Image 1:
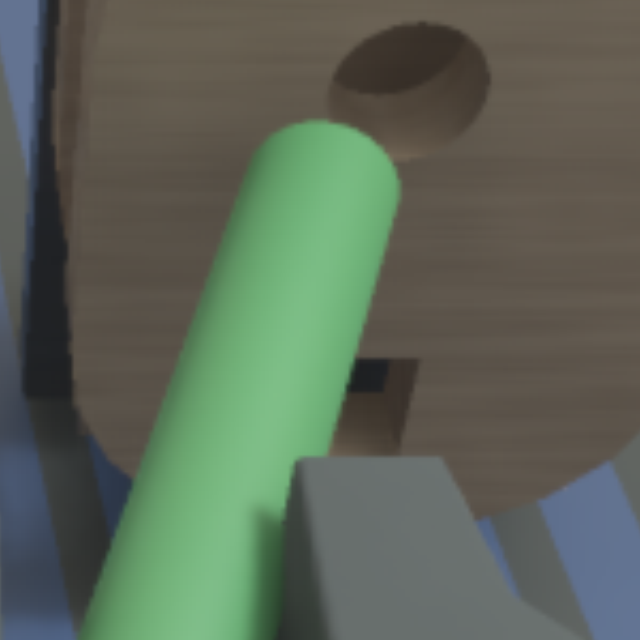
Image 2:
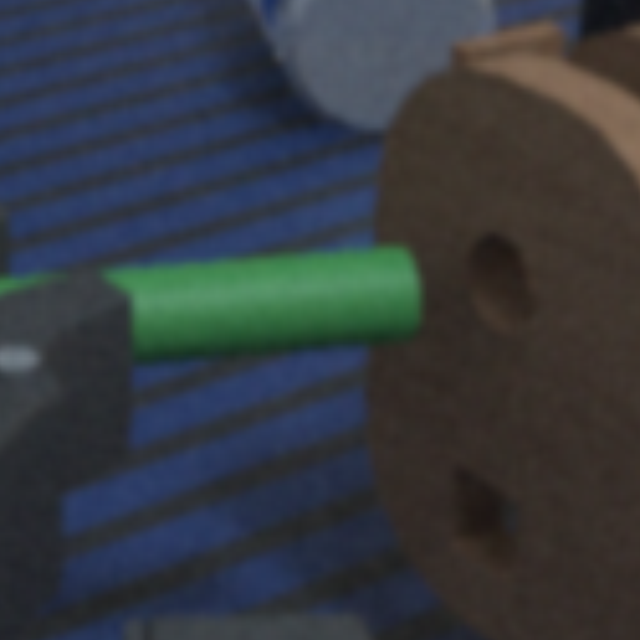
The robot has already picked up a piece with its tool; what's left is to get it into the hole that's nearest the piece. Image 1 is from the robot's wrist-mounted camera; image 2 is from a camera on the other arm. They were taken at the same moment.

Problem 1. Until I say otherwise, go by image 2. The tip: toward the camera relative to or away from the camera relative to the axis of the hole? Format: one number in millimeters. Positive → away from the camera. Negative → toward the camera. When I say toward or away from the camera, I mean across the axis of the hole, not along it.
6.7
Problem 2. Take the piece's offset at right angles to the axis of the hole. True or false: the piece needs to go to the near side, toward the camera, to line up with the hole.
True
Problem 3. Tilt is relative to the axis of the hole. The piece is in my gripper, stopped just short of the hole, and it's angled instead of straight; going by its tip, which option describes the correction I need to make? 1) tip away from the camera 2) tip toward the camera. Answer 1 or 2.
1
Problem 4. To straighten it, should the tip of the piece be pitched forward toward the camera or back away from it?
The tip should be pitched back away from the camera.
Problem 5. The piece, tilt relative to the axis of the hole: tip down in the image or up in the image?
down
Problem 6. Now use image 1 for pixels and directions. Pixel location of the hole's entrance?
[407, 93]
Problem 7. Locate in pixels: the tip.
[321, 188]
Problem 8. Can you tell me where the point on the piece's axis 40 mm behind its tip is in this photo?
[189, 599]
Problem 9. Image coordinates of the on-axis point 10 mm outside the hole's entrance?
[430, 182]
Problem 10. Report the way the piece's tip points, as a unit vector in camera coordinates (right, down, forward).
[0.31, -0.72, 0.63]
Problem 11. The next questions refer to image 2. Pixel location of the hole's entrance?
[500, 283]
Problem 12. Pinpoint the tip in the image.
[402, 294]
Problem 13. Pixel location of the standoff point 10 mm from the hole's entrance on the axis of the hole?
[426, 304]
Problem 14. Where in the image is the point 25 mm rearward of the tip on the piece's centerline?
[178, 313]
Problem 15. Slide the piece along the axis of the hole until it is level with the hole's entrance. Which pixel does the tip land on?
[459, 279]
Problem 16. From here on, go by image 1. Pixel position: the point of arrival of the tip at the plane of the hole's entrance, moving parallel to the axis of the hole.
[307, 118]
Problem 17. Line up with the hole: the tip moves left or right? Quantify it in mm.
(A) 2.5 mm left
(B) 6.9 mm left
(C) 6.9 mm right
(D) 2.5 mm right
C
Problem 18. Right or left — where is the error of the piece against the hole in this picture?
Left
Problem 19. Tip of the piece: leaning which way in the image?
Right
